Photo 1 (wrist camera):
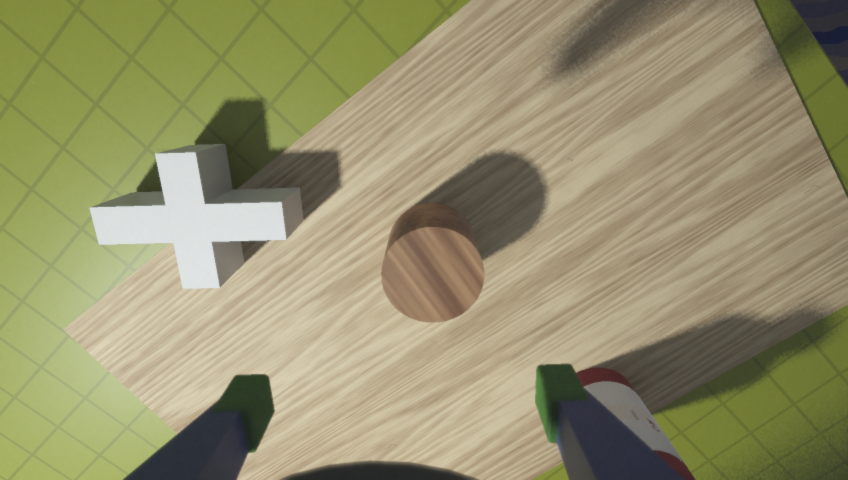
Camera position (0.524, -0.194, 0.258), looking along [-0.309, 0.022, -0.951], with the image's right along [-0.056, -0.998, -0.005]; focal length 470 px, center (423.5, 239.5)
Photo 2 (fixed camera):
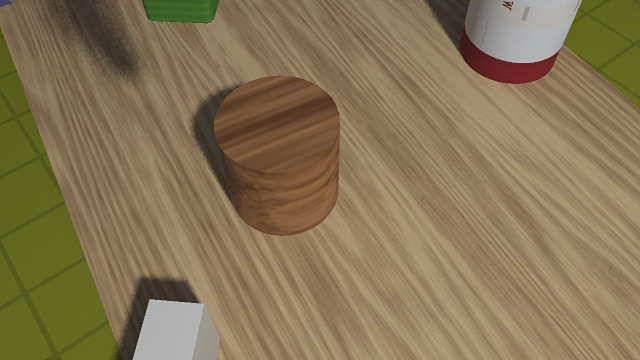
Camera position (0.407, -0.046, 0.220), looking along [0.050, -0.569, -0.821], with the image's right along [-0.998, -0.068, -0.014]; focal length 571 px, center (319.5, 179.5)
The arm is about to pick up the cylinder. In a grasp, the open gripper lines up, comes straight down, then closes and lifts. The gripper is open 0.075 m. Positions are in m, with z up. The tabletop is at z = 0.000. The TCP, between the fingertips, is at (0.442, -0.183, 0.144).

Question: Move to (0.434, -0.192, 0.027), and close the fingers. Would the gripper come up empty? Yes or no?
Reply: No

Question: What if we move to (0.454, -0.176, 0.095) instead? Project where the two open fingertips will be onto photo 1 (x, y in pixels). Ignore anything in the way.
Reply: (289, 287) and (487, 279)

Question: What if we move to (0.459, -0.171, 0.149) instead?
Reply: (210, 353) and (493, 343)

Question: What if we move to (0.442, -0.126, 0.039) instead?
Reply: (224, 268) and (373, 263)
